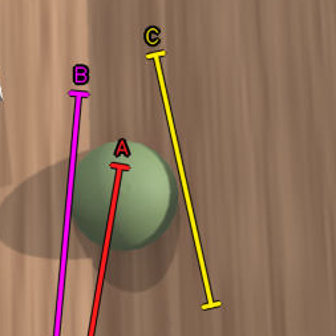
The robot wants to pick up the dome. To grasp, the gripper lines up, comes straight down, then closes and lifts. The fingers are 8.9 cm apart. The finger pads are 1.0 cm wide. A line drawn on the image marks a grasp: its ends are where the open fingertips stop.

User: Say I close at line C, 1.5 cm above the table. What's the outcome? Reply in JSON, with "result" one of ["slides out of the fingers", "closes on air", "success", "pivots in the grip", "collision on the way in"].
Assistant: {"result": "closes on air"}
